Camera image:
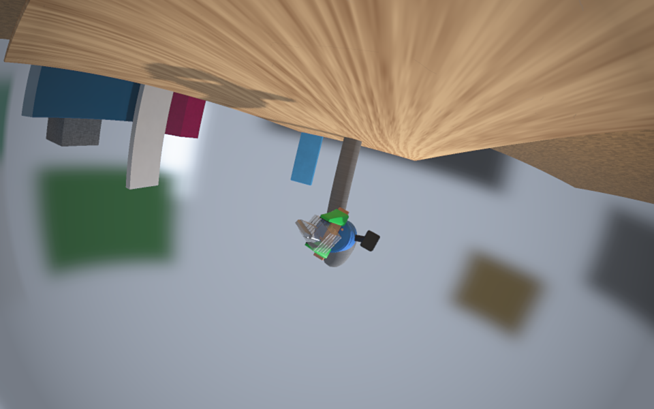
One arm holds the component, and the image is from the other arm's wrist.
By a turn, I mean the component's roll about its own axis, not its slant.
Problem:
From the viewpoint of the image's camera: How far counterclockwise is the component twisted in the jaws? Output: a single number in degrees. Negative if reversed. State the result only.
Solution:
-17

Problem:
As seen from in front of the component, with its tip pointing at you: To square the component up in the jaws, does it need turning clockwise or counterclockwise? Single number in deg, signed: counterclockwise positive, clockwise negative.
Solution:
17

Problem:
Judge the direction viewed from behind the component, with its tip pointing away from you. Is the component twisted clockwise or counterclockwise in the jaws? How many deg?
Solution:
17 degrees counterclockwise

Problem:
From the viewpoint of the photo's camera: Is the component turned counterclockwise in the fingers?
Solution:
no
